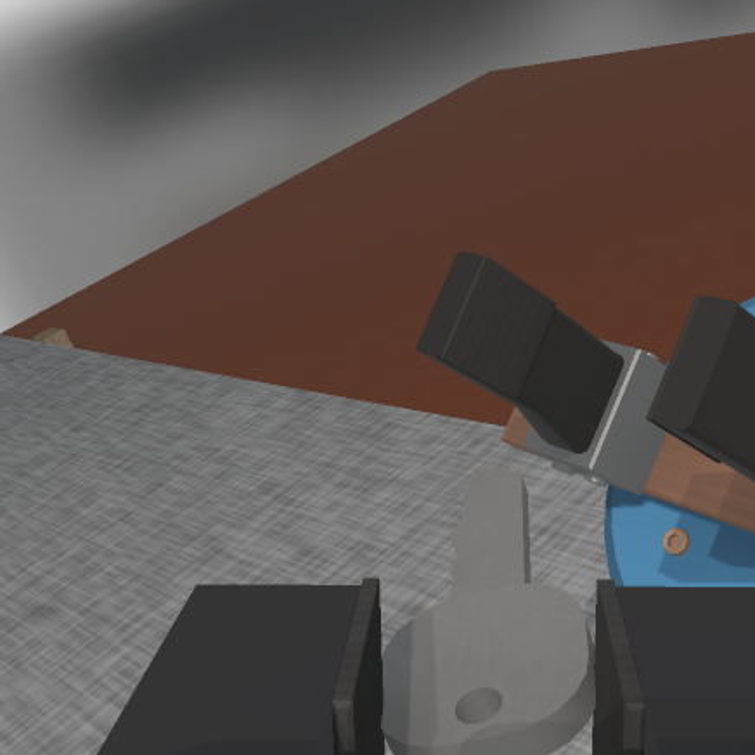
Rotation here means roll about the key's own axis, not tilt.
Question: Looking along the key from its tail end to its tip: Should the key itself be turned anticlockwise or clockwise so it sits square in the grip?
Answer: Clockwise
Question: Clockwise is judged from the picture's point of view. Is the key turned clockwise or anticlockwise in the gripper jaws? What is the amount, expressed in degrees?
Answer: Anticlockwise, 17°
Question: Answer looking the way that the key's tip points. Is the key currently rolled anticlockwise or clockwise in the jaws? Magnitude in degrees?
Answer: Anticlockwise, 17°
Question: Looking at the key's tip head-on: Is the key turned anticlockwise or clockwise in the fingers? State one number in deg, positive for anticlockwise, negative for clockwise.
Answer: -17
